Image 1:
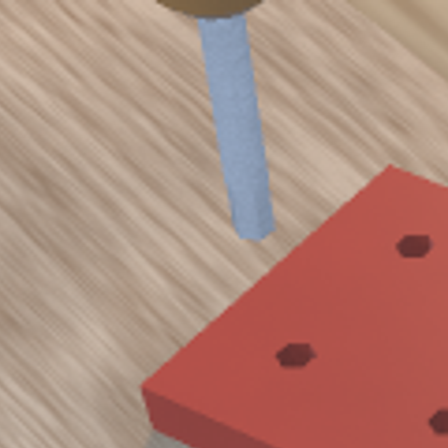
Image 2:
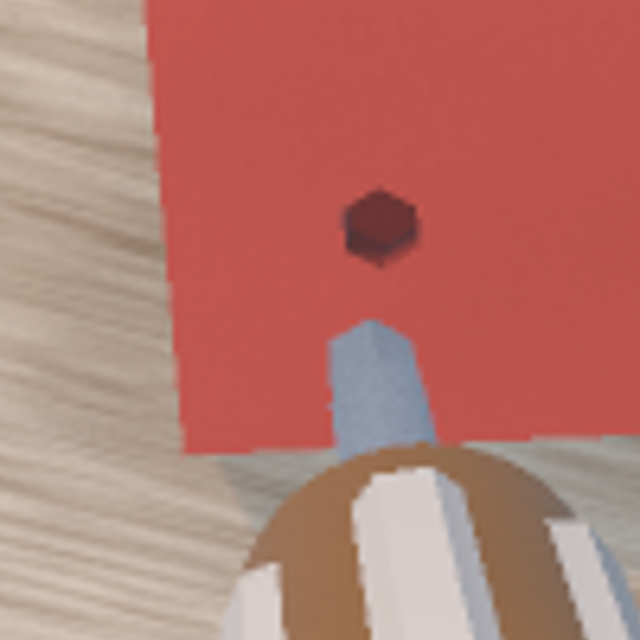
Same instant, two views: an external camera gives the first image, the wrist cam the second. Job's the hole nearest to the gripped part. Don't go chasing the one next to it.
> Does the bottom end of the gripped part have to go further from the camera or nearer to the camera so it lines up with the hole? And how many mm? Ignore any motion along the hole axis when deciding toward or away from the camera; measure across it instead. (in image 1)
further, 2 mm
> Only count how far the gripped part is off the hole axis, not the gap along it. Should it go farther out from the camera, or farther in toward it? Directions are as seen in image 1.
Farther out from the camera, 2 mm.
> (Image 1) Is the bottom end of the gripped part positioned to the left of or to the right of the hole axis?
left
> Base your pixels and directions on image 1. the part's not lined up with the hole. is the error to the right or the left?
to the left
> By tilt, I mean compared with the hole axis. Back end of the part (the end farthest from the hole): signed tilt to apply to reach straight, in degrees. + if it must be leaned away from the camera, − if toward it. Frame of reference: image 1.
5°
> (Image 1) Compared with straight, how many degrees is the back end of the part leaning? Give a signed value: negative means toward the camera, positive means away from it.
-5°
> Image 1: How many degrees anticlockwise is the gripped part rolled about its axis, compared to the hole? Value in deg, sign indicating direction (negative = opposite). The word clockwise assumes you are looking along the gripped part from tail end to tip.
-3
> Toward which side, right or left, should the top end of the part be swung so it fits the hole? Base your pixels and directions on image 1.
left
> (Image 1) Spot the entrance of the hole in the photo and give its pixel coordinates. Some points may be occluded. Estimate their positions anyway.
(296, 355)
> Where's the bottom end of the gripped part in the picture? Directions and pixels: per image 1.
(254, 228)
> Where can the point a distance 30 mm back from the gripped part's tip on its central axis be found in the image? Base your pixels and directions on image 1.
(229, 68)
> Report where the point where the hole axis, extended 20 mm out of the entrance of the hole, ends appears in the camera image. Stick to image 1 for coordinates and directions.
(273, 257)
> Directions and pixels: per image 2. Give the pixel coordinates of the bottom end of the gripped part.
(370, 360)
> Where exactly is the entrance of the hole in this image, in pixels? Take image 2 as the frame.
(381, 228)
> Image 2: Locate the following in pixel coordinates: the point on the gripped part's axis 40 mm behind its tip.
(411, 570)
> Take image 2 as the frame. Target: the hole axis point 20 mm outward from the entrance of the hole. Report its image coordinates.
(371, 297)
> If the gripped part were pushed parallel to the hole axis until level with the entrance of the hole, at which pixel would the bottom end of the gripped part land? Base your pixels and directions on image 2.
(383, 259)
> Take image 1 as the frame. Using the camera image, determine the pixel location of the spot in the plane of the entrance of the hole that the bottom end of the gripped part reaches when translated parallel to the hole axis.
(286, 364)
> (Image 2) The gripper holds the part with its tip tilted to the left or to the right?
The tip is tilted to the left.
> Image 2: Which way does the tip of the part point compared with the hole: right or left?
Left
